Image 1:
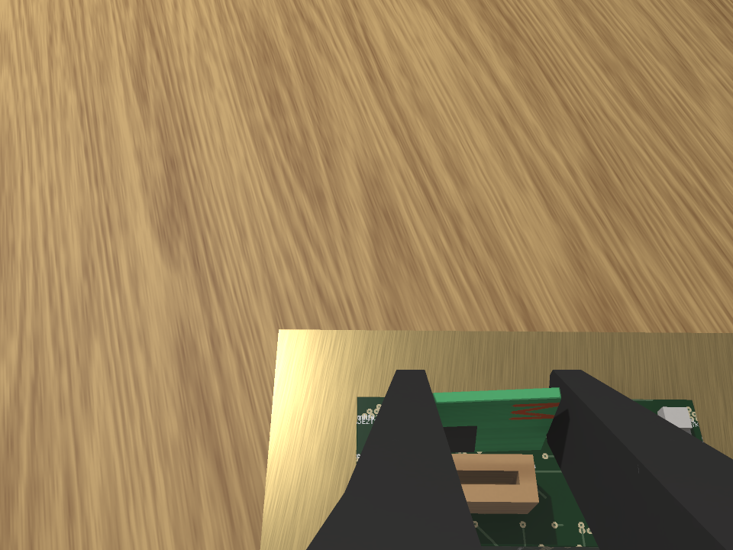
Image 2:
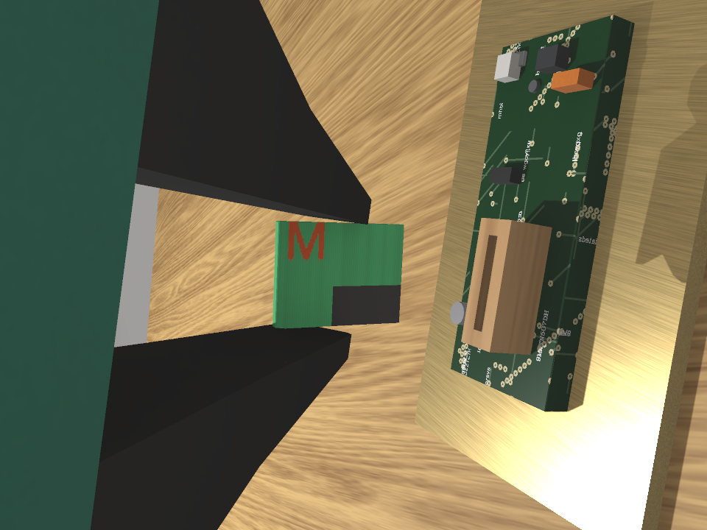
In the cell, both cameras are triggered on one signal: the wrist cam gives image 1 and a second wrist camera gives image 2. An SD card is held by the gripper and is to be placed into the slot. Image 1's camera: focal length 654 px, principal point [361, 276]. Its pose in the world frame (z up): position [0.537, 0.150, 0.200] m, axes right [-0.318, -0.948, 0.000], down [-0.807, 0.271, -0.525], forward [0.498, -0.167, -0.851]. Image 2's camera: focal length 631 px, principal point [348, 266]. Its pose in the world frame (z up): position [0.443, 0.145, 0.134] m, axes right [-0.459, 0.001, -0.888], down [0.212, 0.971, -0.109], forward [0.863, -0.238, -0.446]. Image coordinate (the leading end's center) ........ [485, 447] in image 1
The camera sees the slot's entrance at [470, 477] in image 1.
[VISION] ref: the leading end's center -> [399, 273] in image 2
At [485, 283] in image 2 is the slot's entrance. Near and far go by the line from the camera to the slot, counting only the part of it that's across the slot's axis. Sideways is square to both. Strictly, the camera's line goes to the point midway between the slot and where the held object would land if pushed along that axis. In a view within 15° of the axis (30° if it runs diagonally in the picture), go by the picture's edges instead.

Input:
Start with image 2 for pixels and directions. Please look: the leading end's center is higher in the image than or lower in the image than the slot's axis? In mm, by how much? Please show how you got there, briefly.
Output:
Leading end at [399, 273], slot at [485, 283]
Gap along the axis ≈ 26.5 mm
Pushed straight in, it lands at [485, 284]
Its miss has a component of 0.9 px down in the image
Scale that way ≈ 3.8 px/mm
Offset = 0.9 / 3.8 = 0.2 mm
Final answer: 0.2 mm lower
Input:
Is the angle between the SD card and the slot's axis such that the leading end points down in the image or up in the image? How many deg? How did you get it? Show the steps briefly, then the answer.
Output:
Leading end at [399, 273]
30 mm back along its center line: [284, 274]
If it were straight, that would be at [285, 259]
The difference has a component of 15.3 px down in the image
At about 4.47 px/mm, that's 15.3 / 4.47 = 3.4 mm
Its back end leans asin(3.4 / 30) = 7° that way, so its leading end points up in the image
Final answer: 7 deg up
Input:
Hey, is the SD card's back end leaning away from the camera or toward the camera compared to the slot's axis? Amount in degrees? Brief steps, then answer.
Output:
If it were straight, the SD card would be seen about 59° from end-on
It's seen about 59° from end-on
Its back end leans 59 - 59 = 0°
Final answer: 0 deg
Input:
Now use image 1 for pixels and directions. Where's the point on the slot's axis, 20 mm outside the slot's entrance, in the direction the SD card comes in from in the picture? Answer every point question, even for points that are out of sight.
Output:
[482, 454]
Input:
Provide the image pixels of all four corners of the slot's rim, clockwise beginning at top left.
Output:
[421, 469], [518, 470], [519, 484], [421, 483]
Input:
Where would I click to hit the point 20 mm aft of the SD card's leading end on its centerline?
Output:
[490, 417]
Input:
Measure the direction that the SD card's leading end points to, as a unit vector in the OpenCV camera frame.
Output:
[0.11, 0.52, 0.85]
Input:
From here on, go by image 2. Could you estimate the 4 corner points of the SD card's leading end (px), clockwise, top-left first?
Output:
[400, 224], [404, 224], [399, 322], [395, 321]
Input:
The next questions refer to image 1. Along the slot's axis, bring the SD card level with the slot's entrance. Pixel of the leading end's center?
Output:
[469, 478]
